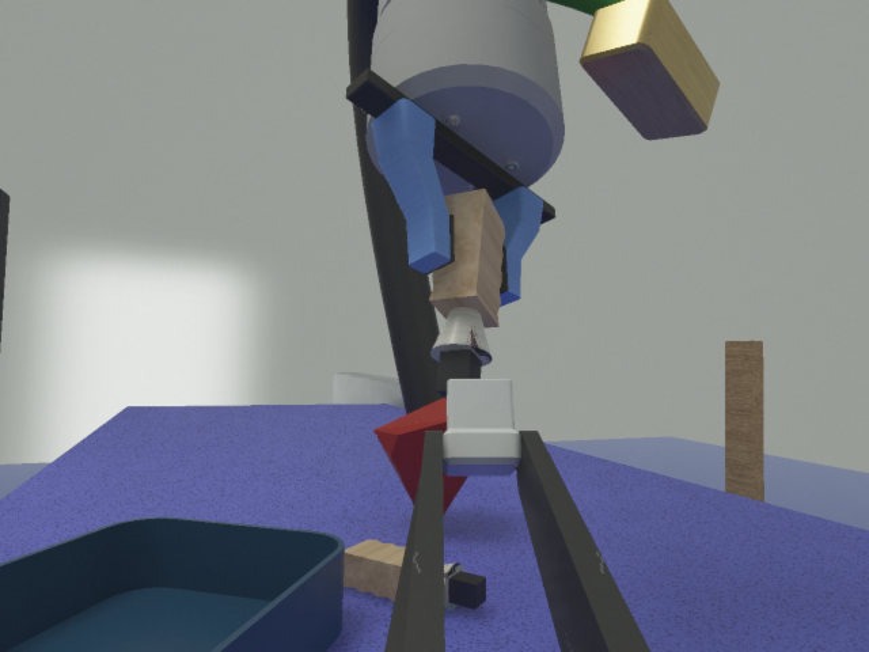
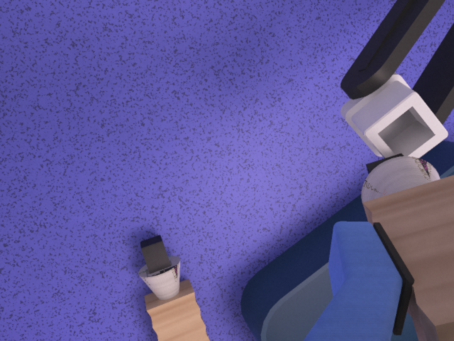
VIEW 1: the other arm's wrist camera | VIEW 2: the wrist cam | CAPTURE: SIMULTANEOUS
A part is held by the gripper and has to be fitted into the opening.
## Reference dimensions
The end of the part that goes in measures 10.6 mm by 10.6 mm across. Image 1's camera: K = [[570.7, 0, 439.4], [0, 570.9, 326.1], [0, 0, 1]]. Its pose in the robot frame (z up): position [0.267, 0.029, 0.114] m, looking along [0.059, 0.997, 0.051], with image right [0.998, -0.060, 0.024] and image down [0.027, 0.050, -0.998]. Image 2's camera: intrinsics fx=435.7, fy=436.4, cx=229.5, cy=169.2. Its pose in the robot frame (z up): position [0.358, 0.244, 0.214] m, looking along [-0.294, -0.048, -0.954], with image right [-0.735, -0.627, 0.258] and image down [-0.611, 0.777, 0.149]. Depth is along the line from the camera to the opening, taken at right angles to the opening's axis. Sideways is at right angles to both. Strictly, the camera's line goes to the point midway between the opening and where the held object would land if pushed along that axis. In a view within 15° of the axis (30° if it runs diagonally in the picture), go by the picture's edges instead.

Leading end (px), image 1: (457, 395)
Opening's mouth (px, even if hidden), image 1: (478, 388)
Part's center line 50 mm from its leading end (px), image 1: (470, 259)
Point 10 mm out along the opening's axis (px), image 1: (477, 357)
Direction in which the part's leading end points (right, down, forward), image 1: [-0.10, 0.91, -0.41]
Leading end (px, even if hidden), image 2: (387, 173)
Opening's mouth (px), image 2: (406, 134)
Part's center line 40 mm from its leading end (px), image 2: (439, 241)
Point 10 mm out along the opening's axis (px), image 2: (420, 147)
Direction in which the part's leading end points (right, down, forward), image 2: [0.06, -0.35, 0.93]
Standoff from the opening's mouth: 1.4 mm
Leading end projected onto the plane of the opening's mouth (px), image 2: (385, 171)
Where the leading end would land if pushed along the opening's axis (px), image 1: (457, 400)

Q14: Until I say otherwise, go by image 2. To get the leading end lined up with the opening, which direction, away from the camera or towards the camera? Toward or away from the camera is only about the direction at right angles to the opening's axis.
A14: Towards

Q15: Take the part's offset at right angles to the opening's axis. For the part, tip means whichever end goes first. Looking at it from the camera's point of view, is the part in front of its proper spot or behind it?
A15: behind

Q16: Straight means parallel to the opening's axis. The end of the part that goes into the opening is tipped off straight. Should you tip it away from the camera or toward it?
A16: toward

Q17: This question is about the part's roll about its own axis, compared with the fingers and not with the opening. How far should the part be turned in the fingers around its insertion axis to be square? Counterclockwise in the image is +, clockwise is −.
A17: -21°

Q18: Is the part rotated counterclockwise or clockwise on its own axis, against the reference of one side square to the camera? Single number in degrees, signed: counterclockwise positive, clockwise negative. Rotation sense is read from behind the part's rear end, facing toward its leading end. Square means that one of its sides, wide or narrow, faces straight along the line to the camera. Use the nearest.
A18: -20

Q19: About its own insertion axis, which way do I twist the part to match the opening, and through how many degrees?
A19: Counterclockwise, through 23 degrees.

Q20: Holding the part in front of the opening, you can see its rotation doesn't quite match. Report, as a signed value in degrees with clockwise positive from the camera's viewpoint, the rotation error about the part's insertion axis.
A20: +23 degrees

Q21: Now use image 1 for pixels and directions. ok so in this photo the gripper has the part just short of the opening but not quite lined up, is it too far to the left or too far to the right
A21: too far to the left

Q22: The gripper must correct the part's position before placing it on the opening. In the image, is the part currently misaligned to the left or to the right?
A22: To the left
